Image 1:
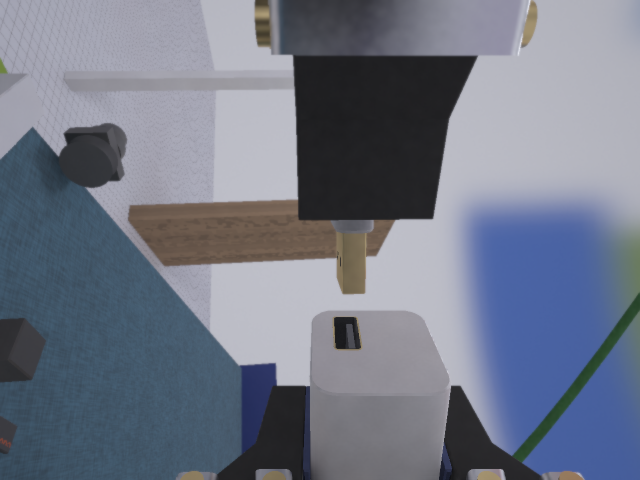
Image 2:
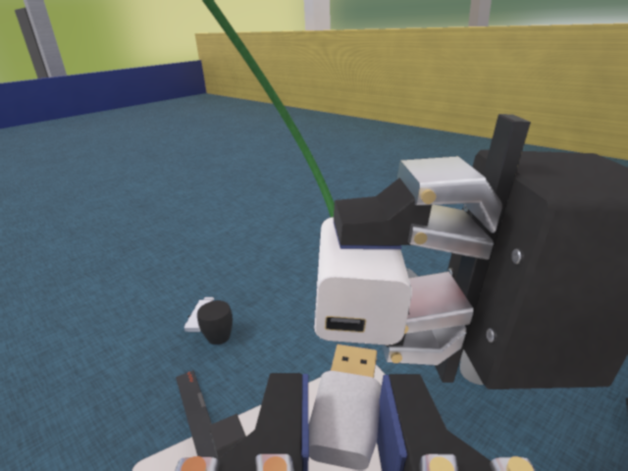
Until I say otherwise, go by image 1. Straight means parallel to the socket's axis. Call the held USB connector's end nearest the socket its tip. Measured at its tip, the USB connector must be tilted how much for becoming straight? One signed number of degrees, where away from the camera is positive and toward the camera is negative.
+10°
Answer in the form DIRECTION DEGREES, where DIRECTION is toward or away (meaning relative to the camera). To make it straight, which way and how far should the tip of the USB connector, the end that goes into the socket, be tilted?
away 10
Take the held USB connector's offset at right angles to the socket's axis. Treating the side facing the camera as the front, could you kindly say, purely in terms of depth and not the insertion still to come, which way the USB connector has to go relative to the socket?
Toward the back
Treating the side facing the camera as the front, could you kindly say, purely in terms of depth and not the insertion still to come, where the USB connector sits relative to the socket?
In front of it
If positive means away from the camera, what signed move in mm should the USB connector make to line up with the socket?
+3.1 mm
